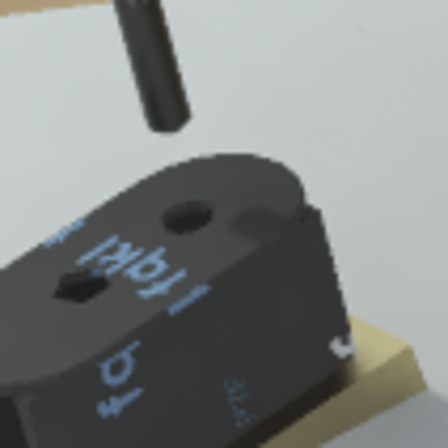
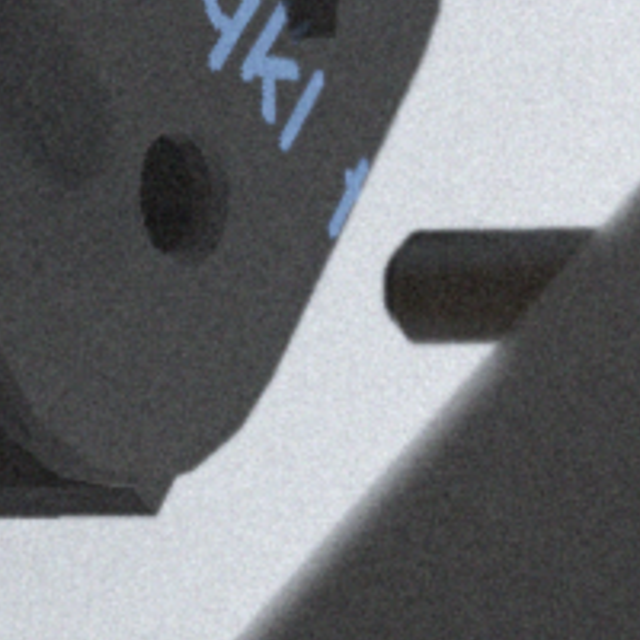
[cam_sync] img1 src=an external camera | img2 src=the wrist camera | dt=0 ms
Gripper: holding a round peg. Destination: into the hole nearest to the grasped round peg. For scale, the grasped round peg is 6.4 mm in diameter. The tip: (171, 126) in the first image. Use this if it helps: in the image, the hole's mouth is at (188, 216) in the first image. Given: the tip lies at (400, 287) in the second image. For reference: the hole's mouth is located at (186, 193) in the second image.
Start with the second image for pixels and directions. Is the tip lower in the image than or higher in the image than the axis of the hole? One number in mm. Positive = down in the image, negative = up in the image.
5.3

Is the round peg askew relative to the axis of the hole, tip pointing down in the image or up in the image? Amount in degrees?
0°
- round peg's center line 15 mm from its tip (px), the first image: (145, 33)
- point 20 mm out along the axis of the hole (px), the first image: (155, 94)
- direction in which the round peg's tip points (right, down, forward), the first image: [0.18, 0.85, 0.49]
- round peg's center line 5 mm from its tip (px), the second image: (491, 286)
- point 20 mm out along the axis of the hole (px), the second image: (551, 187)
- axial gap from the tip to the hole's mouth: 11.4 mm
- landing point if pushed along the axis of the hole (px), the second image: (193, 290)
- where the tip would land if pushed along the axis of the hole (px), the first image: (189, 195)
